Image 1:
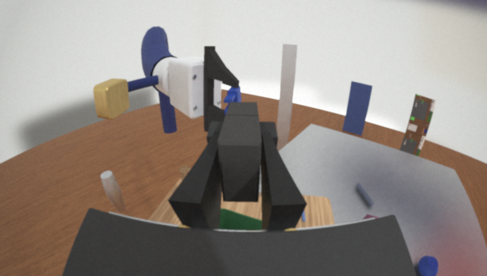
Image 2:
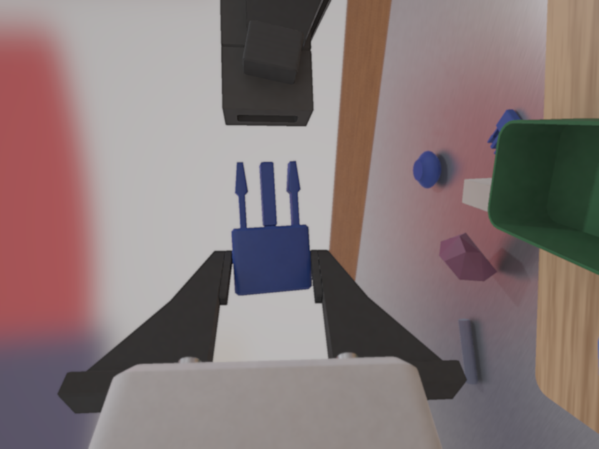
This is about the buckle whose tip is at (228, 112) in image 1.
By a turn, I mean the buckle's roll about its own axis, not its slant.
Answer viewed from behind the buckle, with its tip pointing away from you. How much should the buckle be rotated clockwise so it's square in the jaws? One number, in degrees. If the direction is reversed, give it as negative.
-7
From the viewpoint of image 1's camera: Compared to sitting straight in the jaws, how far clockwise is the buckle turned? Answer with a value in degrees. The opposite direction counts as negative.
-7
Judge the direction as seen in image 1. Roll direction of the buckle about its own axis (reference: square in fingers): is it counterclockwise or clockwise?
counterclockwise
